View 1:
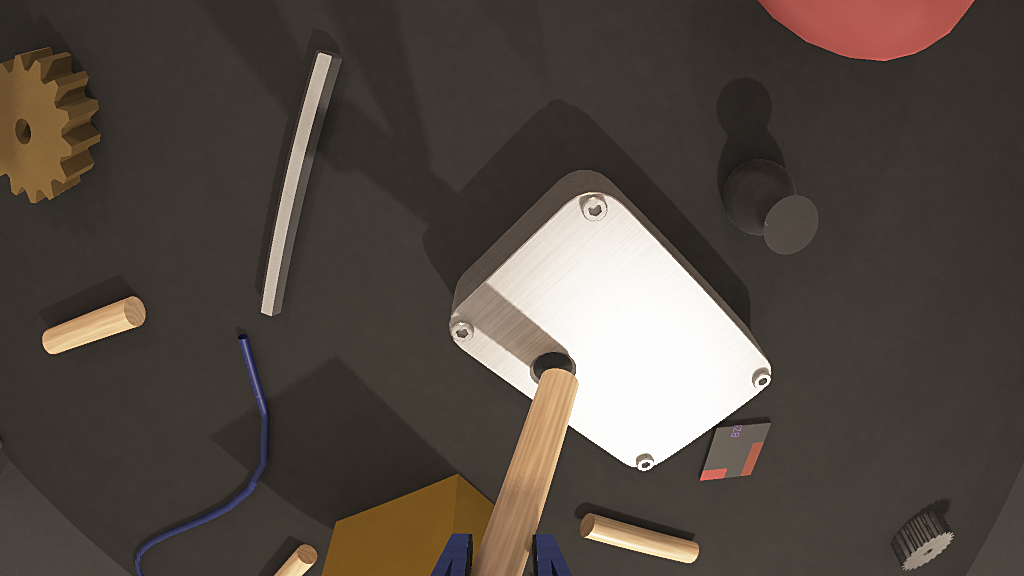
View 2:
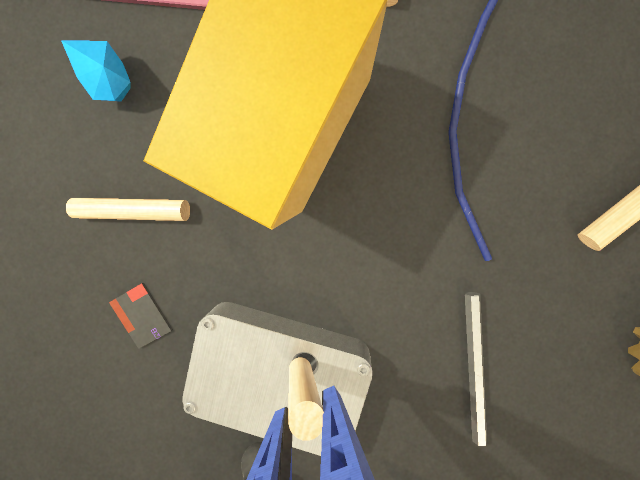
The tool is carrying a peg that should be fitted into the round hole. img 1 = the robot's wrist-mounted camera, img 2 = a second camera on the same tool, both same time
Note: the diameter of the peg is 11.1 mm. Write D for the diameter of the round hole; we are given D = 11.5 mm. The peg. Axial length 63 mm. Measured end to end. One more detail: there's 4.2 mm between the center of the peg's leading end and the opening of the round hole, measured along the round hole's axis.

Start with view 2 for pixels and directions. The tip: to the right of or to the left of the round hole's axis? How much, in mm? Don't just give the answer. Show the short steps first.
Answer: Tip at (300, 369), round hole at (305, 364)
Gap along the axis ≈ 4.2 mm
Pushed straight in, it lands at (301, 364)
Its miss has a component of 3.6 px left
Scale that way ≈ 1.99 px/mm
Offset = 3.6 / 1.99 = 1.8 mm
Answer: 1.8 mm left
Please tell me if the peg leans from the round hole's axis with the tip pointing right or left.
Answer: Left
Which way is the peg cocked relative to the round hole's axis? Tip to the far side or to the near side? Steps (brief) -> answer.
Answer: Tip at (300, 369)
50 mm back along its center line: (304, 405)
If it were straight, that would be at (279, 450)
The difference has a component of 43.6 px to the near side
At about 2.62 px/mm, that's 43.6 / 2.62 = 16.6 mm
Its rear end leans asin(16.6 / 50) = 19° that way, so its tip points to the far side
Answer: Far side
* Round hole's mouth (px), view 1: (553, 370)
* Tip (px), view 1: (559, 381)
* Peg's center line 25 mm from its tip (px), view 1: (536, 454)
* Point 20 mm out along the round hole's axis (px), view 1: (557, 418)
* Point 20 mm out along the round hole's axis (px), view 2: (299, 389)
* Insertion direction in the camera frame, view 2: [0.10, -0.14, 0.99]
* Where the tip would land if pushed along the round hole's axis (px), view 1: (558, 372)
